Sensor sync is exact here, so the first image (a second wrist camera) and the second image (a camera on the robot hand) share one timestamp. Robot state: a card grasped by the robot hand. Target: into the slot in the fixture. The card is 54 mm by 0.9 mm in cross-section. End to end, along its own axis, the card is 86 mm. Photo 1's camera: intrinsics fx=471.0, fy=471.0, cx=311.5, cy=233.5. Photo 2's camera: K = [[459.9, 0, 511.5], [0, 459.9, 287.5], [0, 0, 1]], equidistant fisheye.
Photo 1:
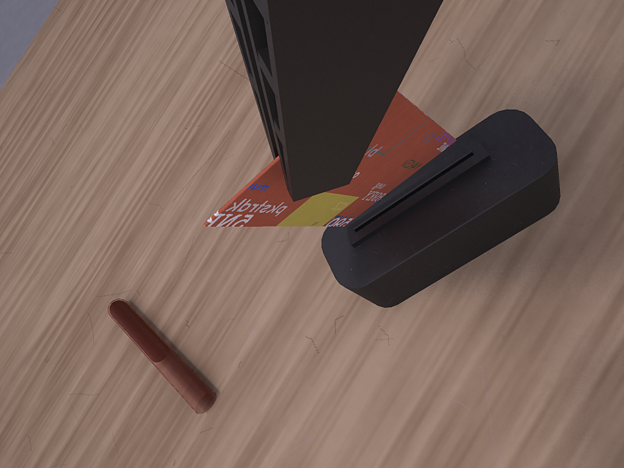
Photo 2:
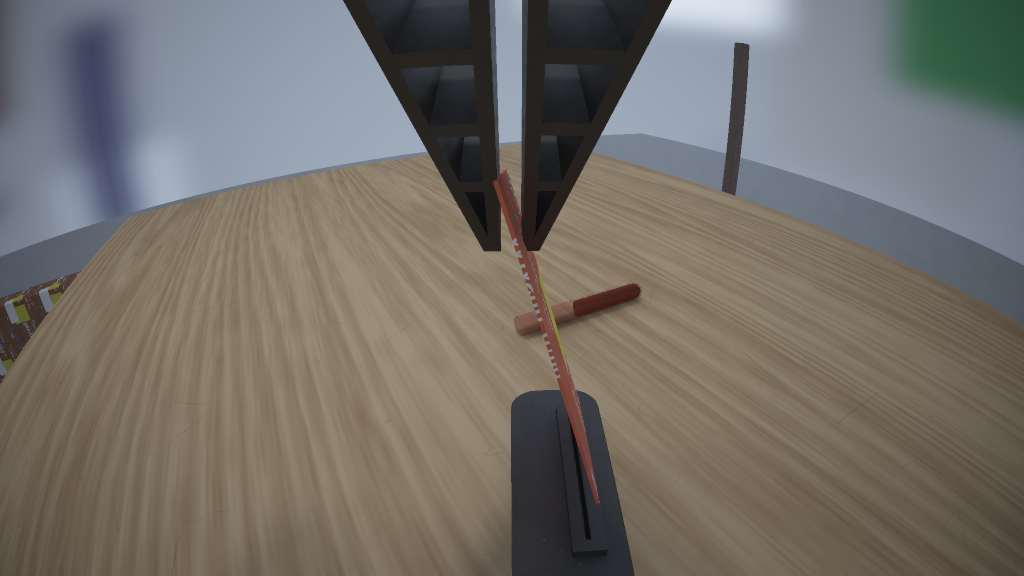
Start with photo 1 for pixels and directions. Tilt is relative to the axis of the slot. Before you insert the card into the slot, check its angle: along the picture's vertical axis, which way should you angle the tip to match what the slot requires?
Down
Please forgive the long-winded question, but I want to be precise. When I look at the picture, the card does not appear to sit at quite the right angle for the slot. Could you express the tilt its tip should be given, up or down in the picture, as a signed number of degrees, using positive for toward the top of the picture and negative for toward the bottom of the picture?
-20°
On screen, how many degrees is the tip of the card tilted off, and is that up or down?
20°, up
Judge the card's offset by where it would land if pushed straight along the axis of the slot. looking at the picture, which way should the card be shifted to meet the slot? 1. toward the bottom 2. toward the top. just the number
1
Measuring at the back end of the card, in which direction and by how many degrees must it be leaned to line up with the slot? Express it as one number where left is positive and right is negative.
-2°
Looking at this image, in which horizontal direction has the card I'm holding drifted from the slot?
To the left.
